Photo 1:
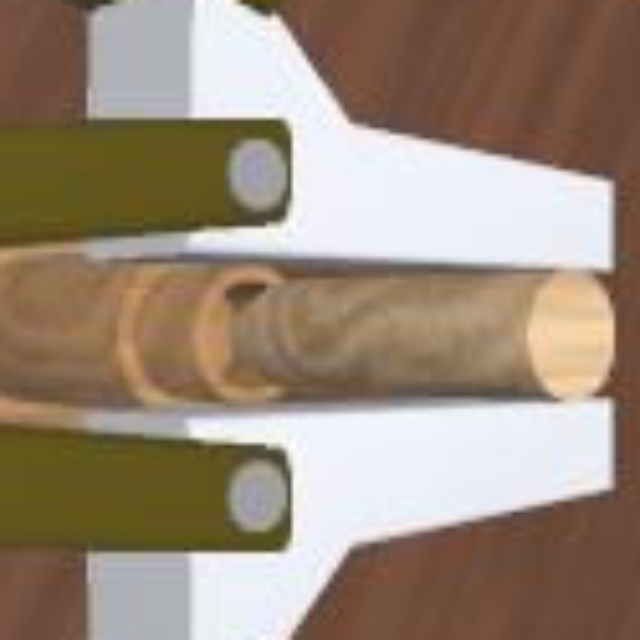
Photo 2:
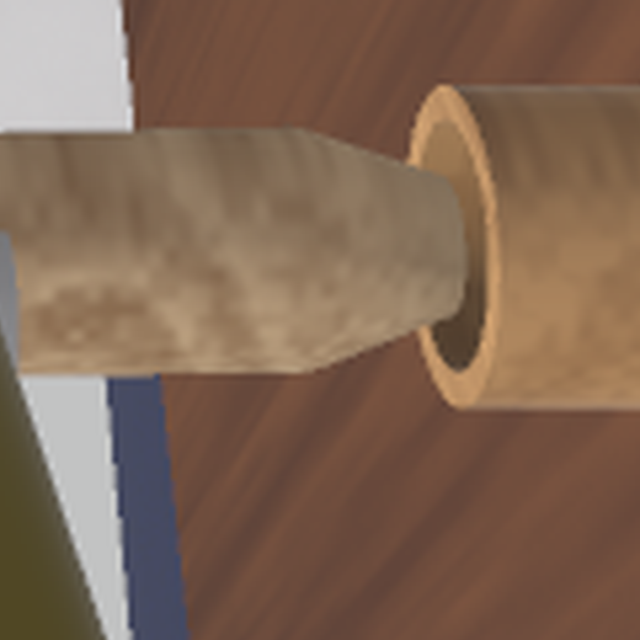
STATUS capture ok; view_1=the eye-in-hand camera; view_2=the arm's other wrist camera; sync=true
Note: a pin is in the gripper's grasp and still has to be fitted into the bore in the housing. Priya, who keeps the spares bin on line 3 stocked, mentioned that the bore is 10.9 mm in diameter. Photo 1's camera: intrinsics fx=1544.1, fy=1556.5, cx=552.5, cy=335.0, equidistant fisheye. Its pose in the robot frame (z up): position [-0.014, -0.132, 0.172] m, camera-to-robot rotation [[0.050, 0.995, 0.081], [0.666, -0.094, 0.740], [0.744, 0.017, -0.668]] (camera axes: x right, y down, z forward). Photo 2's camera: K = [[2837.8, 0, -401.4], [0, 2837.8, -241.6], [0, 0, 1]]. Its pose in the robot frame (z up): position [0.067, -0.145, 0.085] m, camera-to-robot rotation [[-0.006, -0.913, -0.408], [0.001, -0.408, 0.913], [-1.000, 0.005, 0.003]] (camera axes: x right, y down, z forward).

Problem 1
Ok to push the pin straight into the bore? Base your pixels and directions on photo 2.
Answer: Yes. It's lined up and straight, so slide it straight in.

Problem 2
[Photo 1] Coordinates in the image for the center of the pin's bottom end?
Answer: (253, 335)

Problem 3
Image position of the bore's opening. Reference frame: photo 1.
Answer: (251, 335)

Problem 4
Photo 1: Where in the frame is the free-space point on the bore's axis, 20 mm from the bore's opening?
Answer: (385, 339)

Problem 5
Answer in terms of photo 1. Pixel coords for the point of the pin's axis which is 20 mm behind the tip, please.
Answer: (386, 335)

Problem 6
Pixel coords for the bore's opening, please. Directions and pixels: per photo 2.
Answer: (450, 245)

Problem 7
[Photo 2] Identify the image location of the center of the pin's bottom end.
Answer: (445, 245)

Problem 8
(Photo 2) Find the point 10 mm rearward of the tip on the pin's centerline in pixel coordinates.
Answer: (216, 249)

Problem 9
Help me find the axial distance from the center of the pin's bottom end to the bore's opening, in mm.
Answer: 0.2

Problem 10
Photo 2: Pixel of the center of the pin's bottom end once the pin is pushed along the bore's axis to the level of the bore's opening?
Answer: (450, 245)

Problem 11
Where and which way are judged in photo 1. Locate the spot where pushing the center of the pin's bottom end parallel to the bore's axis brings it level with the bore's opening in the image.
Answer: (251, 335)
